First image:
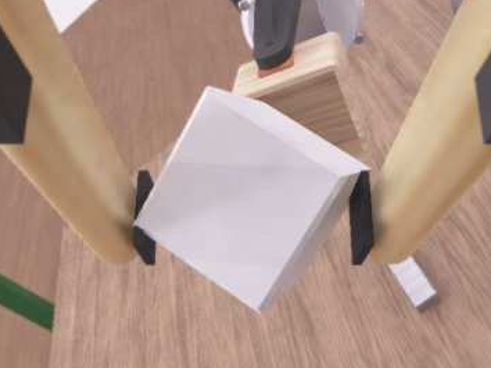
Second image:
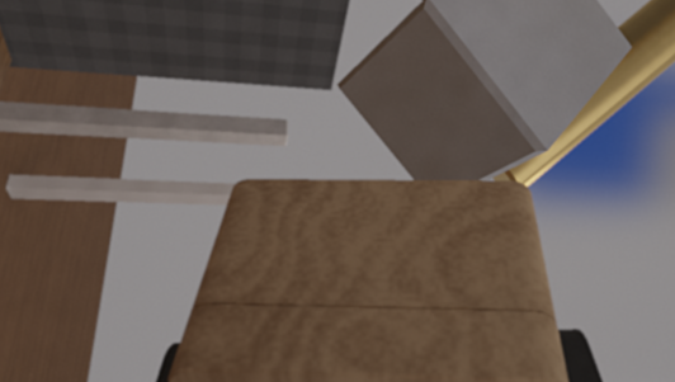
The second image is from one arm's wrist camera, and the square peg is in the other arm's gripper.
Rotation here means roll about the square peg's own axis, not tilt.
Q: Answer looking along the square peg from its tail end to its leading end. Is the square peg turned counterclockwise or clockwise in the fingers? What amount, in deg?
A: 31° clockwise
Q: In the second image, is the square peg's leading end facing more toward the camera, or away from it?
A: Toward
